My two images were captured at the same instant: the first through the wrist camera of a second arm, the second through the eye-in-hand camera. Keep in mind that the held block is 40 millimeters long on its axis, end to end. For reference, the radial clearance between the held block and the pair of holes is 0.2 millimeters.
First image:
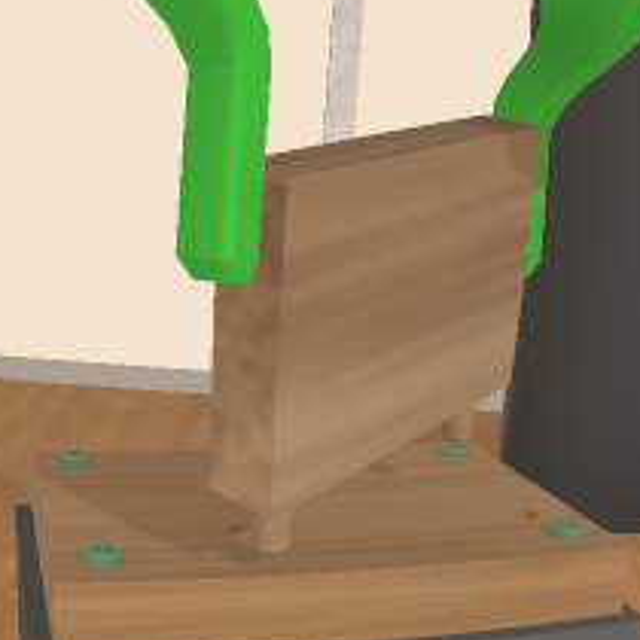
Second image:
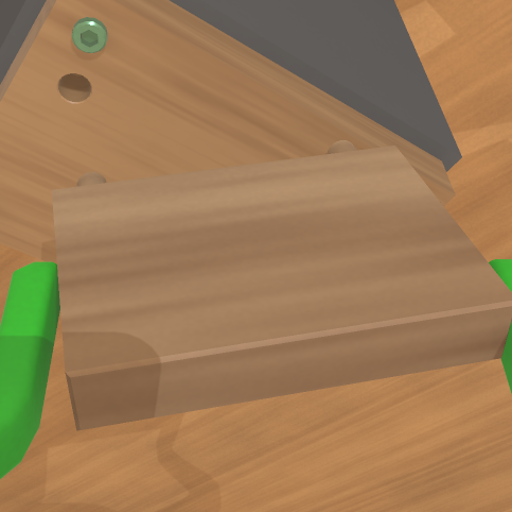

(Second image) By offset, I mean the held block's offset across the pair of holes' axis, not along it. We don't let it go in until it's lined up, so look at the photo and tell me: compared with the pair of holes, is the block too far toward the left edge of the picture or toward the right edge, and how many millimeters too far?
Toward the right edge, 4 mm
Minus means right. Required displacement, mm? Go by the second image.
4 mm
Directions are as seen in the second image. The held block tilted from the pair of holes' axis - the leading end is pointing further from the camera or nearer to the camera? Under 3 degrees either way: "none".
further
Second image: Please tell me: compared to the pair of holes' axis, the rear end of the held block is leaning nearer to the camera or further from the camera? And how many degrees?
nearer, 7 degrees
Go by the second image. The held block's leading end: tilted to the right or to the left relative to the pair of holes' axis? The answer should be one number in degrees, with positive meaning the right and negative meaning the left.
-9
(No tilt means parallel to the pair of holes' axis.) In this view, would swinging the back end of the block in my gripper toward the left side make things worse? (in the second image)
No
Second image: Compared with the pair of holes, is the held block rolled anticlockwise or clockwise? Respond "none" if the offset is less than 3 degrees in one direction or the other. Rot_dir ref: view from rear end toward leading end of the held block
anticlockwise
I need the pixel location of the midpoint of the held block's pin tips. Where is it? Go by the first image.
(372, 486)
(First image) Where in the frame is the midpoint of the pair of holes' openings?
(390, 521)
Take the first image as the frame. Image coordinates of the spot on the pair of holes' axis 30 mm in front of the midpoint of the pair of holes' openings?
(410, 269)
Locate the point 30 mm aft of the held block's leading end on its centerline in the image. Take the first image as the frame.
(395, 233)
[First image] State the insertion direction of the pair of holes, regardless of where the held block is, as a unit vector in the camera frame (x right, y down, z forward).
[-0.07, 0.99, 0.14]
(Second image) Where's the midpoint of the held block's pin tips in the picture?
(218, 166)
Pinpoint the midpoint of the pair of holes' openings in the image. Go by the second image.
(184, 144)
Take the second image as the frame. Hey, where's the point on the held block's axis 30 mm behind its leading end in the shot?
(274, 304)
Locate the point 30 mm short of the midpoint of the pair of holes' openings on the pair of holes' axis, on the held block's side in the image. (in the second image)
(188, 299)
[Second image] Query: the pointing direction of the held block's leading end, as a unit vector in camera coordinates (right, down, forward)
[-0.19, -0.58, 0.79]
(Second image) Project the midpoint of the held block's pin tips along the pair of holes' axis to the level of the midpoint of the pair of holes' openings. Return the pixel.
(216, 143)
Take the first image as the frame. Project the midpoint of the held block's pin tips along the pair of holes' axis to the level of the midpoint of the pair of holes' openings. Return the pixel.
(369, 531)
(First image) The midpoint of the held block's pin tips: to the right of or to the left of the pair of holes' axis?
left
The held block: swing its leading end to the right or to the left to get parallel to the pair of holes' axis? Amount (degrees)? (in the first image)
right, 1 degree
